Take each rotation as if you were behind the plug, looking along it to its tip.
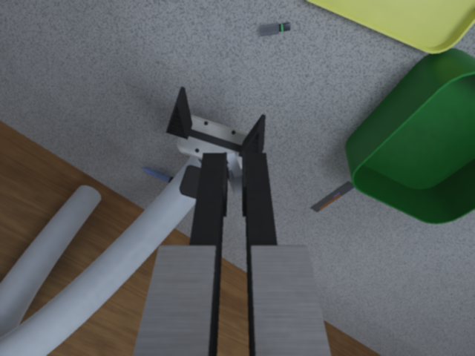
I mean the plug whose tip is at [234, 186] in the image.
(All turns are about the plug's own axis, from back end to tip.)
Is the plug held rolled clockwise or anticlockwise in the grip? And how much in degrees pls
anticlockwise, 19.5 degrees
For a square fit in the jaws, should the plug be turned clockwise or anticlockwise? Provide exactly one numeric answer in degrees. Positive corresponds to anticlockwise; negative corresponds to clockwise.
-19.5
